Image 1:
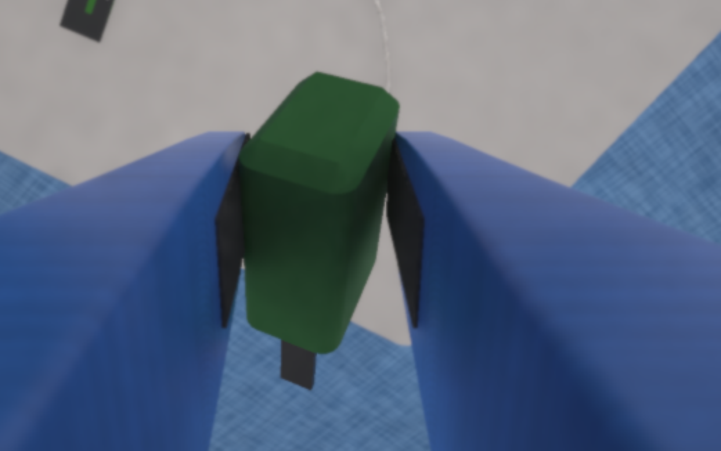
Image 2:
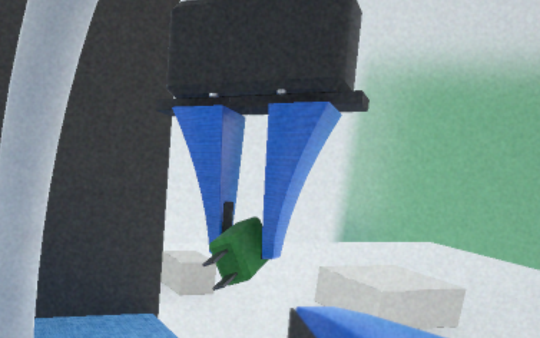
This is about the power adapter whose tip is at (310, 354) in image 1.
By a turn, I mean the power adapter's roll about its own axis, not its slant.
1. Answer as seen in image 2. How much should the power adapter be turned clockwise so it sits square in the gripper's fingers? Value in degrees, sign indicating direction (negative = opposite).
22

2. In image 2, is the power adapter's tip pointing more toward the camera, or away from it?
toward
